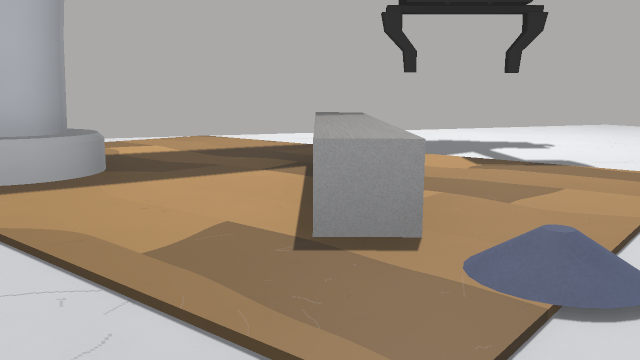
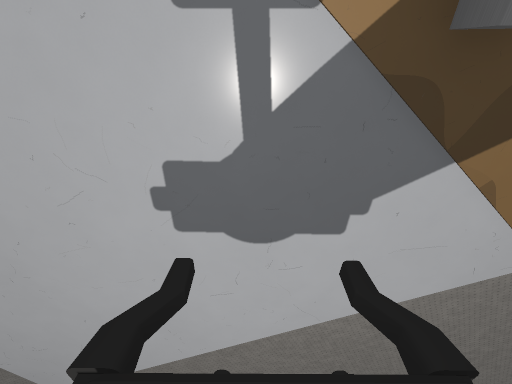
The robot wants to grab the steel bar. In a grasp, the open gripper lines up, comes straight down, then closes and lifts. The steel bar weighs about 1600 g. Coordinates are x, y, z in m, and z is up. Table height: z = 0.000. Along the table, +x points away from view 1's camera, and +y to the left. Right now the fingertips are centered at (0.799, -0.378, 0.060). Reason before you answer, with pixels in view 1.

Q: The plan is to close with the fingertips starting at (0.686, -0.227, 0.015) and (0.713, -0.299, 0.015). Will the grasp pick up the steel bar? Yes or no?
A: Open fingertips: (275, 131) and (378, 129)
Their height above the table: 0.015 m
Way in: clear.
The fingers overlap it by 0.013 m from their tips.
They meet a corner or a slope.
That's too steep for friction to hold.
Answer: No
